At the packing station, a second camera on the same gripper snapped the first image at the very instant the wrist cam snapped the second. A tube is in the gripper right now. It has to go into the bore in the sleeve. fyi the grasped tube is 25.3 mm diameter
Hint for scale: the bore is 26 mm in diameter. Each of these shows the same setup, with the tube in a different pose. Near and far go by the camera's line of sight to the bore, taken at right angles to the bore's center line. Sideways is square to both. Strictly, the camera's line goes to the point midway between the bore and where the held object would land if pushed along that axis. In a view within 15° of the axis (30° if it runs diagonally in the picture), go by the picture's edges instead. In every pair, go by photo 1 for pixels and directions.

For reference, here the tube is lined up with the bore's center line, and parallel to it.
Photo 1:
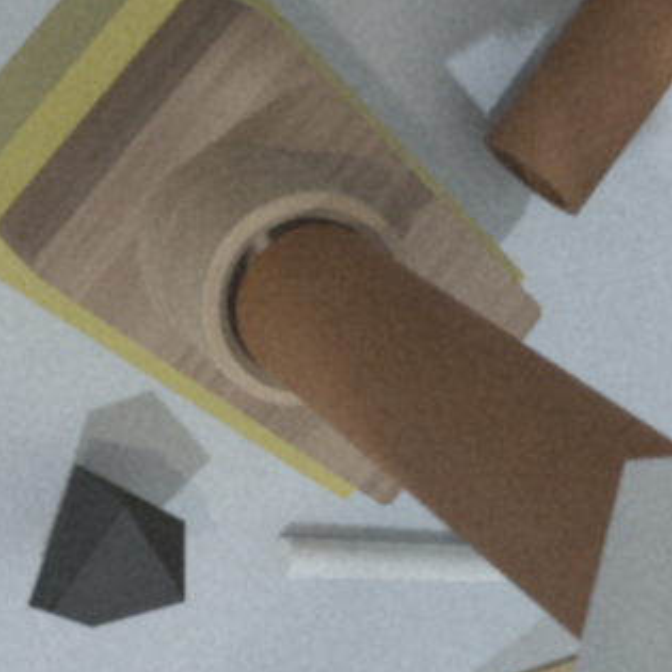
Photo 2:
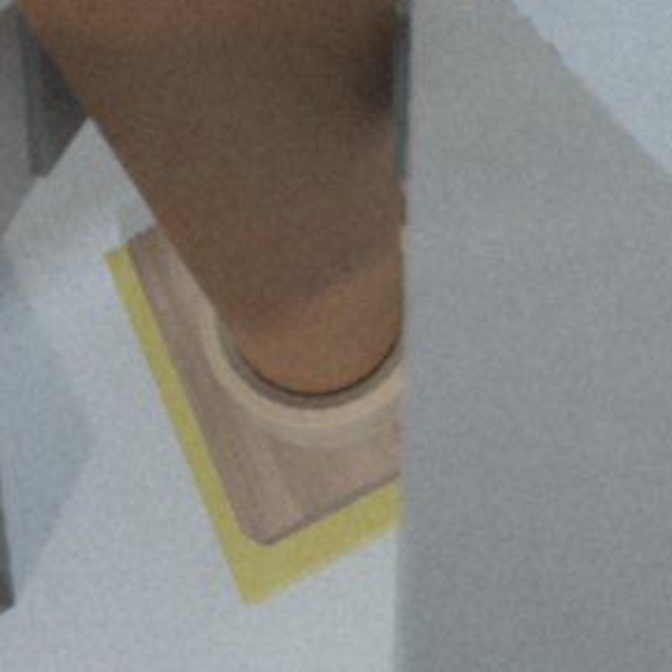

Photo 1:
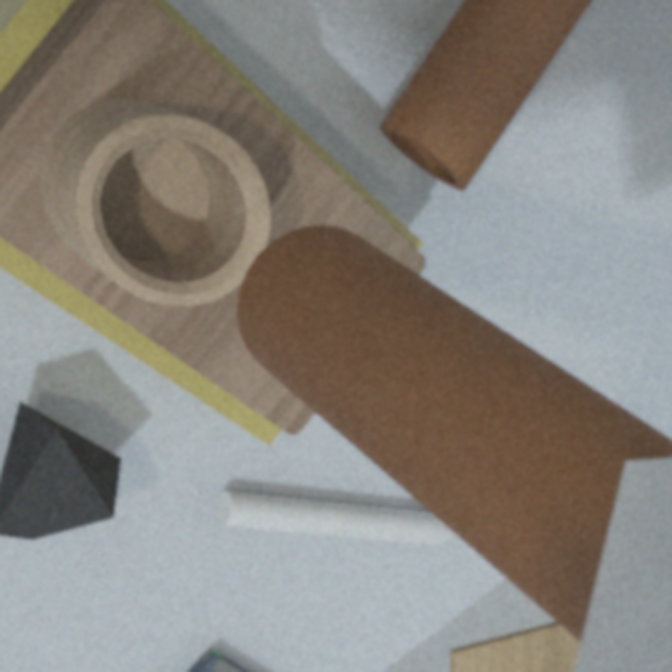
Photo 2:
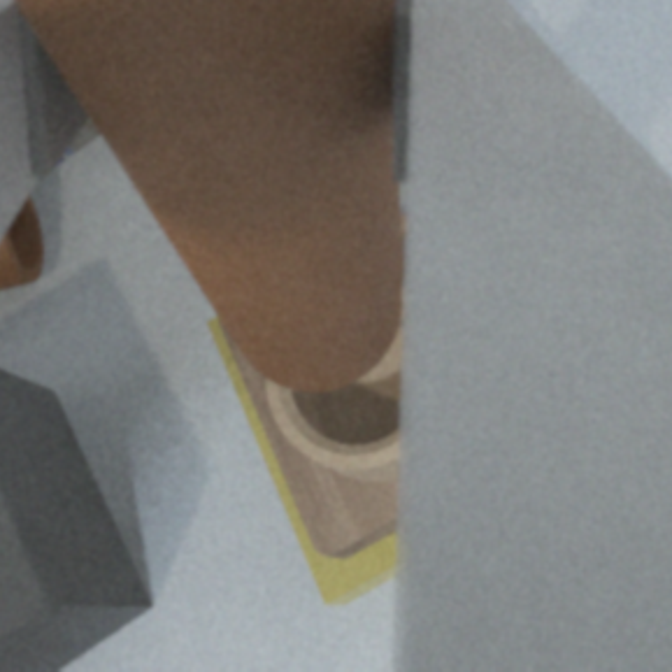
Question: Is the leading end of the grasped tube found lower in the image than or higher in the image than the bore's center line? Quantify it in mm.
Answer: lower, 2.6 mm

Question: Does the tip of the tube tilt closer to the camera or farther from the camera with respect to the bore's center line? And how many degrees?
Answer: closer, 6°

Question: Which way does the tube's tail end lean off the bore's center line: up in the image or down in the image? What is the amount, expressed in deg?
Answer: down, 5°

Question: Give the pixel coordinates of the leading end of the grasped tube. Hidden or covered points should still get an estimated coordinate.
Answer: (317, 306)

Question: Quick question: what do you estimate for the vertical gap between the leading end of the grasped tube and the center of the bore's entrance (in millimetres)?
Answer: 57.5 mm

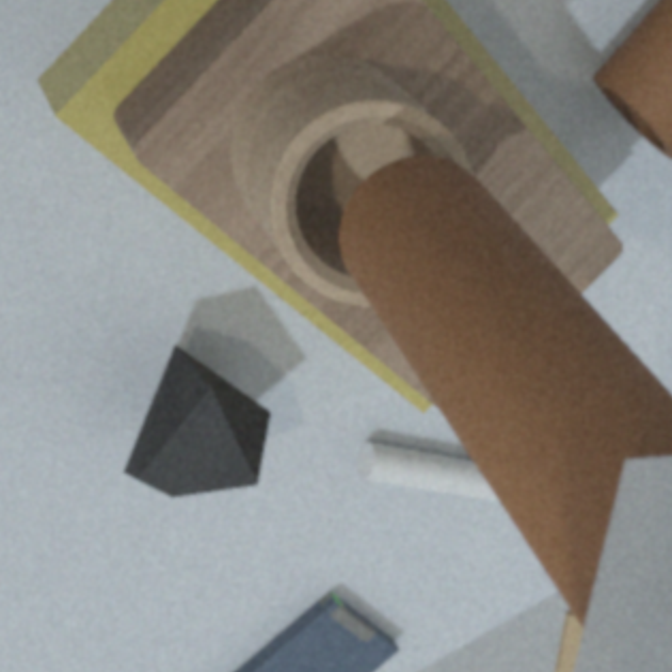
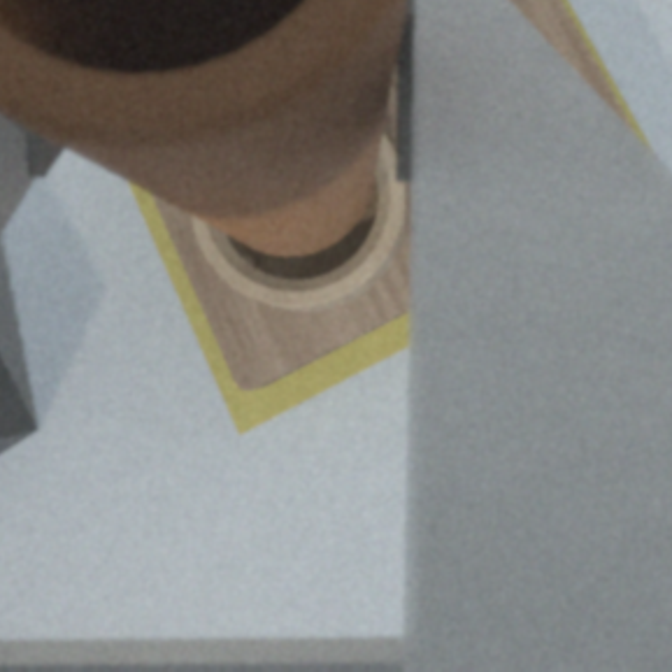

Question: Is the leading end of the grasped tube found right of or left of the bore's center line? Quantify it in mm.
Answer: right, 2.3 mm

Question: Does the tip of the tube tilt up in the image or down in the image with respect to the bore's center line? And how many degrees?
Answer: up, 3°

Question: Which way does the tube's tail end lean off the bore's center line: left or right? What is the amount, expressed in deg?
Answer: left, 2°

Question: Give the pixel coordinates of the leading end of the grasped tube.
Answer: (419, 234)

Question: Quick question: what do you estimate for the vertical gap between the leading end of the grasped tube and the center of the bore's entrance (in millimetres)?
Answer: 12.7 mm
